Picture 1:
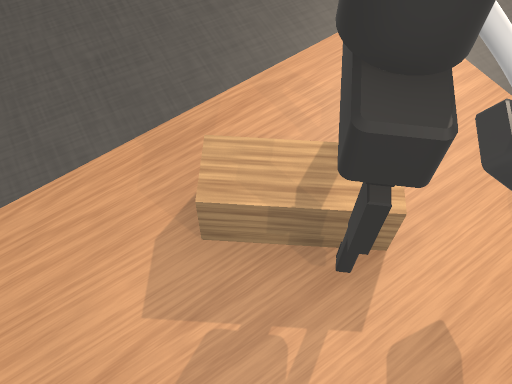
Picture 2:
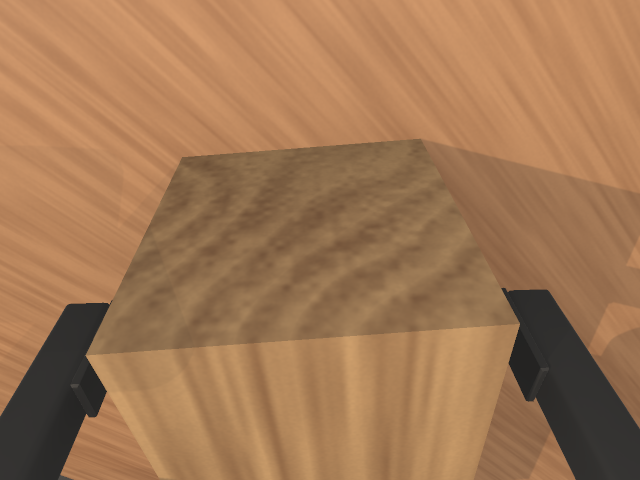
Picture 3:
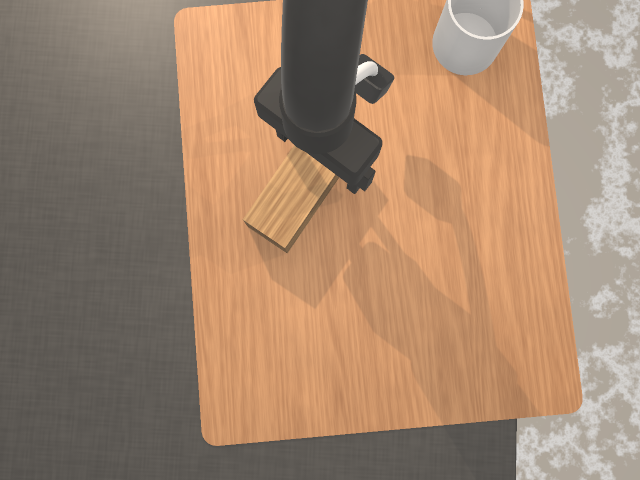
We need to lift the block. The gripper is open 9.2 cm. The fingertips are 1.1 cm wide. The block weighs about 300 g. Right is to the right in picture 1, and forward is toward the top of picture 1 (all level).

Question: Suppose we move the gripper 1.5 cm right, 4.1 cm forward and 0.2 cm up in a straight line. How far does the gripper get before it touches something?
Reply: About 1.7 cm
